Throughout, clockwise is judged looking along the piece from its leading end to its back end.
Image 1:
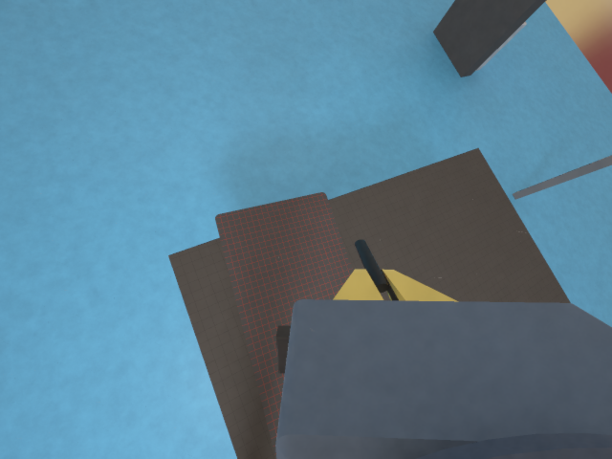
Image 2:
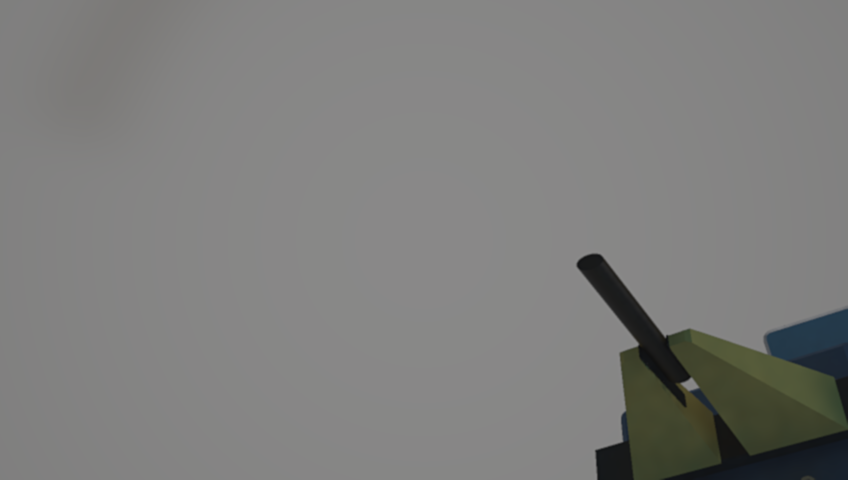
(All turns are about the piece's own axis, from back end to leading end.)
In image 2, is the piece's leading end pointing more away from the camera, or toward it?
toward

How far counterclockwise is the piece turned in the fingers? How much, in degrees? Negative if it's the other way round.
-18

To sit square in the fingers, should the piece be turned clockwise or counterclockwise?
counterclockwise
